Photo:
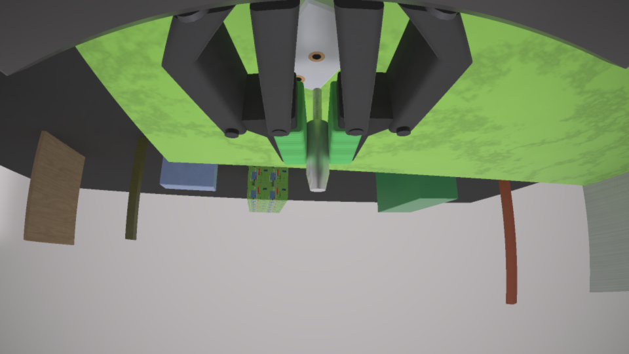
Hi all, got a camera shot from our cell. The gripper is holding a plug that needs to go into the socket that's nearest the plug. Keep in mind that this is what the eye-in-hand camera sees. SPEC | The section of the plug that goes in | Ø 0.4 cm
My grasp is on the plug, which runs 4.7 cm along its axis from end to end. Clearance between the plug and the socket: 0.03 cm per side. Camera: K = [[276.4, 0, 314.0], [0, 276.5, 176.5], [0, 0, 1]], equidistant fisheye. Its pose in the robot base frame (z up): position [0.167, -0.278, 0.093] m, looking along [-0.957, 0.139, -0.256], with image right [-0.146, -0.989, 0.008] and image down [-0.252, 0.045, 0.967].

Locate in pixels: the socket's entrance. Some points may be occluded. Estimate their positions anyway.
(316, 56)
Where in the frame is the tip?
(317, 89)
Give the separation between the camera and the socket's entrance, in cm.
14.1 cm
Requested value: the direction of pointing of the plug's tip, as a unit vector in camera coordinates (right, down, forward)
[0.00, -0.97, 0.26]
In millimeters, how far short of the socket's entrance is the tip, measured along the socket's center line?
19.8 mm
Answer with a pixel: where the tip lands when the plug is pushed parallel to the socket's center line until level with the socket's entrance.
(316, 56)
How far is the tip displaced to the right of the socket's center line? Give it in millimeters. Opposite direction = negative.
0.0
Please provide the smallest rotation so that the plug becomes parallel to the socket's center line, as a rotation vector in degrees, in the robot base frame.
[0, 0, 0]
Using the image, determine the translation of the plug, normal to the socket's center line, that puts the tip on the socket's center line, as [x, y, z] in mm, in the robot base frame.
[0.0, 0.0, 0.0]
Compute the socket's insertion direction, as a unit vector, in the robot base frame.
[0.00, 0.00, -1.00]
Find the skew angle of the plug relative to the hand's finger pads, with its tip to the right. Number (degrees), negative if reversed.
0
